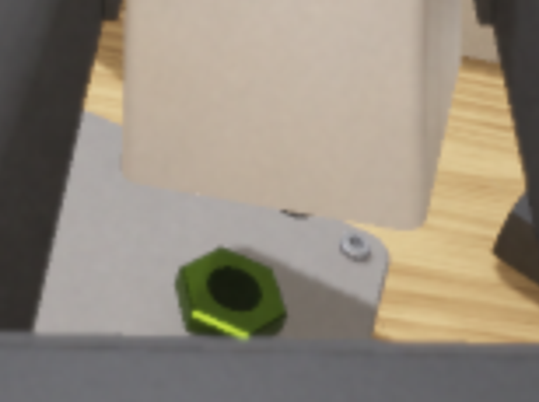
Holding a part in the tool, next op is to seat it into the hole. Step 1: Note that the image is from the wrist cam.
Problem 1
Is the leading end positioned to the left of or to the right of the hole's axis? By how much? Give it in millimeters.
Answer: 3.7 mm right
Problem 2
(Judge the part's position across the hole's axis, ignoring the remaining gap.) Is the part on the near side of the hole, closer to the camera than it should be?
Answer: Yes
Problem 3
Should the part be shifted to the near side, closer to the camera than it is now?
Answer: No
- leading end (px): x=300, y=202
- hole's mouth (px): x=234, y=288
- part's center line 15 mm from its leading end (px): x=301, y=100
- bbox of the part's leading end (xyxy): [276, 186, 323, 219]
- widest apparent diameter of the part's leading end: 47 px
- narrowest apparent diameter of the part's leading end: 33 px
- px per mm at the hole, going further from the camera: 5.7
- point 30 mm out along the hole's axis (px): x=305, y=105
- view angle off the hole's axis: 47°
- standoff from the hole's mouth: 17.9 mm
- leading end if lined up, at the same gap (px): x=275, y=182
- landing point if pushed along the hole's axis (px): x=257, y=309
